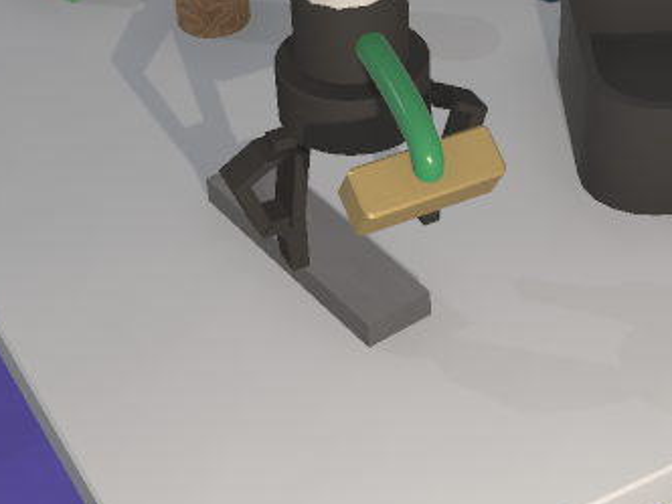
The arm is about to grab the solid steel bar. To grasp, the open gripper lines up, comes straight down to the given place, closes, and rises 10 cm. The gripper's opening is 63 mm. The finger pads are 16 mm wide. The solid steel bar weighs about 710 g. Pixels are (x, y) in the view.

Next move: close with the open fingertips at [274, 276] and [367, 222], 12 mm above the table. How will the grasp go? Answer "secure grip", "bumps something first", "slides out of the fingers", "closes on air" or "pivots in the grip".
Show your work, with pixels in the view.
Way in: clear.
The fingers overlap it by 3 mm from their tips.
Width at the pads: 40 mm
Once gripped, the pads press on it about 5° from head-on.
Weight: about 710 g
Center of mass: [314, 244], 10 mm horizontally from the middle of where it's gripped
The pads can hold that.
Answer: secure grip
